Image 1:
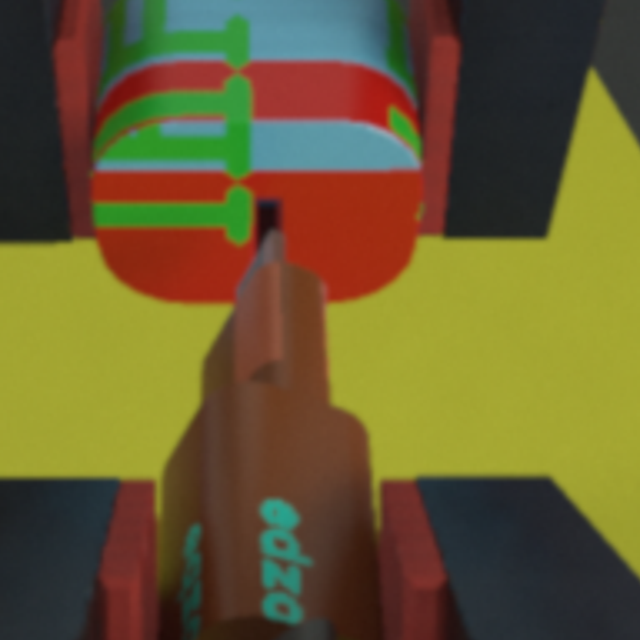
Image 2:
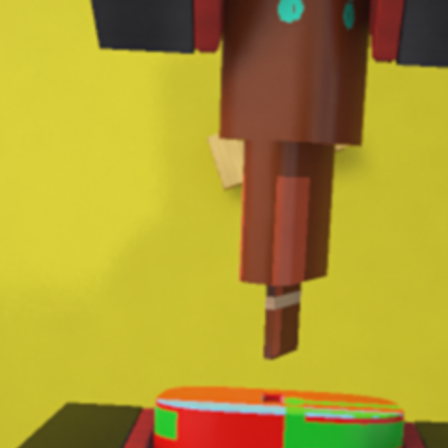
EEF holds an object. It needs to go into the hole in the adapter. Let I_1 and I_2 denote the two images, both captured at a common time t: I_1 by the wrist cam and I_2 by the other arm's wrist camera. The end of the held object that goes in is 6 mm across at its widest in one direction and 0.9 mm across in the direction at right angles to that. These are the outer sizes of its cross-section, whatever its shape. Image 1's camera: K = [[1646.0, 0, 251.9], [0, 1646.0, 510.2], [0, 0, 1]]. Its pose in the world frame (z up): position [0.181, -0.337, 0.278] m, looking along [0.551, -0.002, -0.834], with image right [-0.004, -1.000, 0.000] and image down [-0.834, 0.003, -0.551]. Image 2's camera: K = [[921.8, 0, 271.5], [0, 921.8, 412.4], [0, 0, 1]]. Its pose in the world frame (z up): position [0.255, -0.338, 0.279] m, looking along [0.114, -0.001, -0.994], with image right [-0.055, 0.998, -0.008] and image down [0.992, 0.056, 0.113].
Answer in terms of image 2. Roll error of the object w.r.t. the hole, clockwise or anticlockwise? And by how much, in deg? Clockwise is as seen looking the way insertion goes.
24 degrees clockwise
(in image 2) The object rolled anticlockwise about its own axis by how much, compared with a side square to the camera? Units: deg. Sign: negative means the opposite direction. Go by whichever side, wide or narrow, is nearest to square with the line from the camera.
-24
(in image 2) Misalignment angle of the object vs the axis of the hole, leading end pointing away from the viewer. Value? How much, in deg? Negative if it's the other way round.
8
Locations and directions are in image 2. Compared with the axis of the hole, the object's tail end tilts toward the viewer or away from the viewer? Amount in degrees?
8 degrees toward
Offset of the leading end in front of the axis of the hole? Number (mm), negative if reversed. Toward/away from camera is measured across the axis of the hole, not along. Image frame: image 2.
1.9
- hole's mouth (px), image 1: [267, 233]
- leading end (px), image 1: [260, 260]
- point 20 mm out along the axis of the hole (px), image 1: [270, 453]
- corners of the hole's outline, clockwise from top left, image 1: [255, 199], [280, 199], [279, 265], [255, 265]
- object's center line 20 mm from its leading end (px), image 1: [264, 464]
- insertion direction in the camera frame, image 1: [0.00, -0.82, 0.57]
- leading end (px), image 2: [280, 354]
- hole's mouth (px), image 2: [272, 397]
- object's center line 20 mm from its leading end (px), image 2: [291, 138]
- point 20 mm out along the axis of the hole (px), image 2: [283, 191]
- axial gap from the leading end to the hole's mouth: 4.5 mm
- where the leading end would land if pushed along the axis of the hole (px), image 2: [278, 400]
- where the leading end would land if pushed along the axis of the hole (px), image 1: [259, 215]
